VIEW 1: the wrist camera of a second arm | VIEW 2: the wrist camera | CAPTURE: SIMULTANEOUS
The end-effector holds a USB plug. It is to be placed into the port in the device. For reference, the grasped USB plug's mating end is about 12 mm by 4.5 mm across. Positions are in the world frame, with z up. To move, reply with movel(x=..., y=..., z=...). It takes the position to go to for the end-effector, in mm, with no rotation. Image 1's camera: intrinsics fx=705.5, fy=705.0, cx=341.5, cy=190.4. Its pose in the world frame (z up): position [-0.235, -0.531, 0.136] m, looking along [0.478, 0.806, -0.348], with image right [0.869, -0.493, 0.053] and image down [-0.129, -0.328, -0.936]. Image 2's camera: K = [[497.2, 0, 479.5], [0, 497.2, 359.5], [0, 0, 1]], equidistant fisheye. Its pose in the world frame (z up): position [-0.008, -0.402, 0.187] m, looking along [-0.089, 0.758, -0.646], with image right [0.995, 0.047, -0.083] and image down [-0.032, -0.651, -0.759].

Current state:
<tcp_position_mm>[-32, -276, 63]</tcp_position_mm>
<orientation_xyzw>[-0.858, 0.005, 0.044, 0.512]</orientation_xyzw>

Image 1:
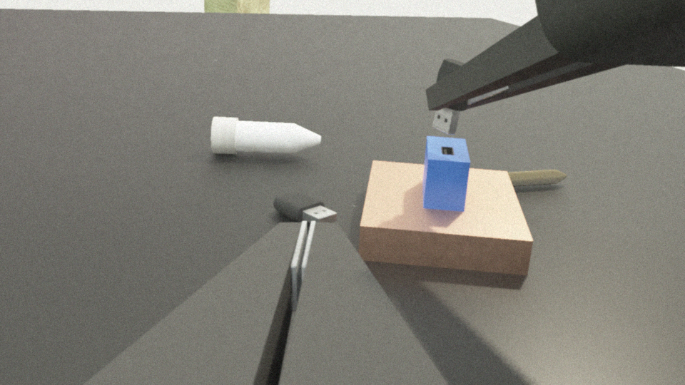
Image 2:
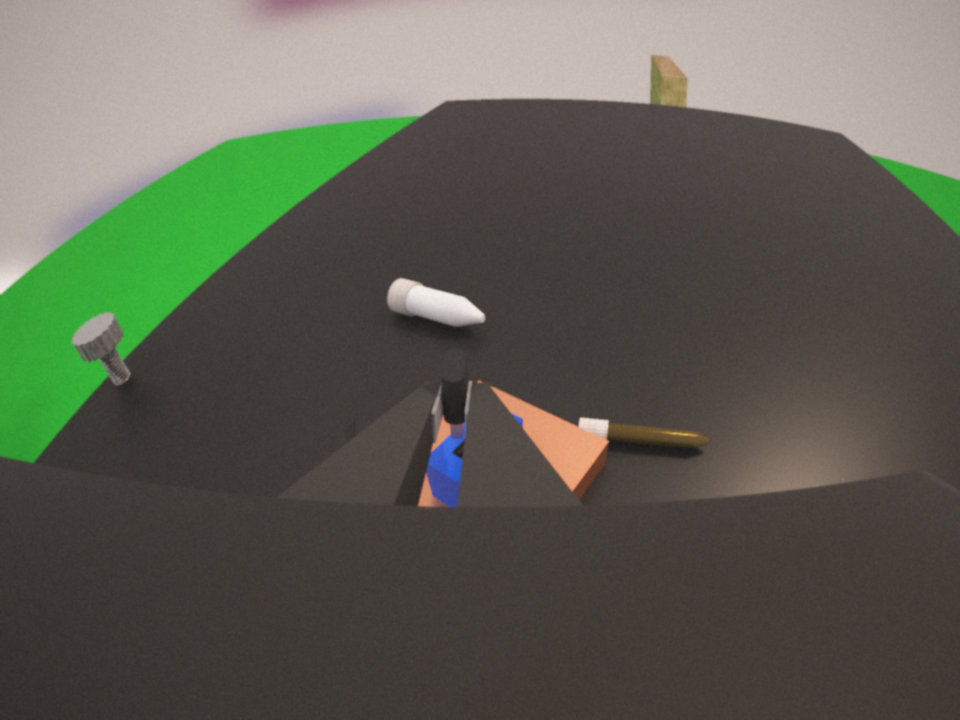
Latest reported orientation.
[-0.858, 0.005, 0.044, 0.512]

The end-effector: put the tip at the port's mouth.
movel(x=-29, y=-277, z=53)

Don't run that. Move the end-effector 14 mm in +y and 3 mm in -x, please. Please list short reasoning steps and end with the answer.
Now at [-32, -276, 63]
Move by [-3, 14, 0]
x: -32 - 3 = -35
y: -276 + 14 = -262
z: 63 + 0 = 63
Final answer: movel(x=-35, y=-262, z=63)
